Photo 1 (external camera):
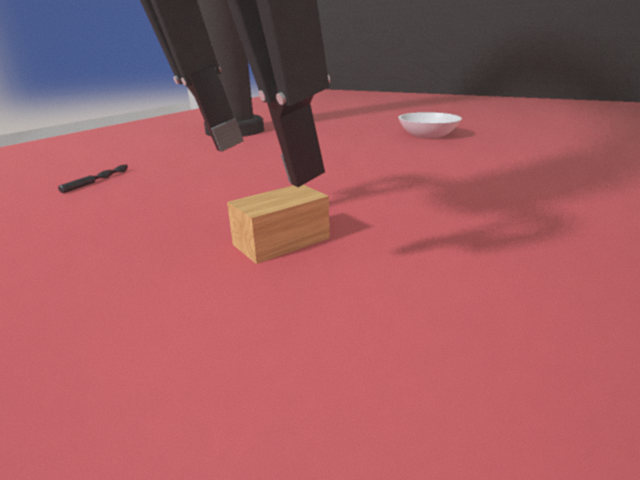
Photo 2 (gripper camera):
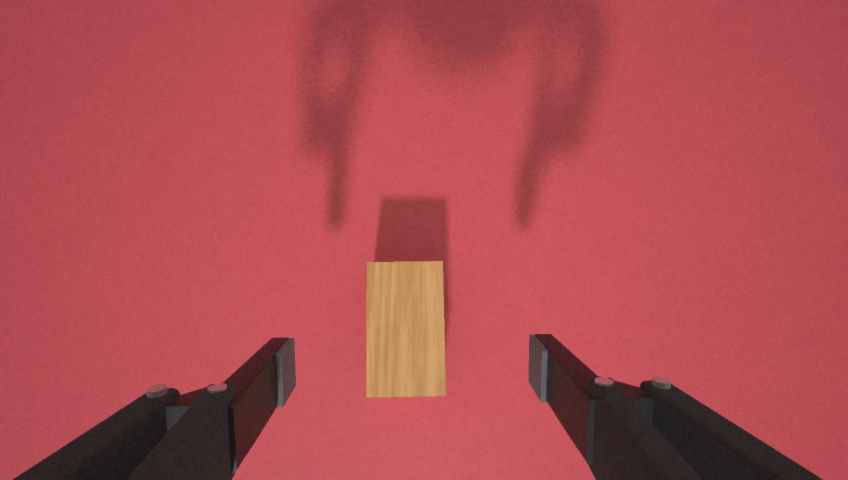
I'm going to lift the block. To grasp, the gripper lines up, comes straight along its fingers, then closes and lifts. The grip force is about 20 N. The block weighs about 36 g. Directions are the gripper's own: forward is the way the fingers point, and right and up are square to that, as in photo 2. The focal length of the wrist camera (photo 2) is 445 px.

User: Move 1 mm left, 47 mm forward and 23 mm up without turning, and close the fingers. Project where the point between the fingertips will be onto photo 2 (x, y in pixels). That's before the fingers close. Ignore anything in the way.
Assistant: (410, 274)

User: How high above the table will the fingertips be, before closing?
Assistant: 21 mm

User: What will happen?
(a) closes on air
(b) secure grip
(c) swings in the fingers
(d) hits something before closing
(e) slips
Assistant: b

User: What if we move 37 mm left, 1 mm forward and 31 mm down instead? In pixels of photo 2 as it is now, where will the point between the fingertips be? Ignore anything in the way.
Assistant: (314, 439)
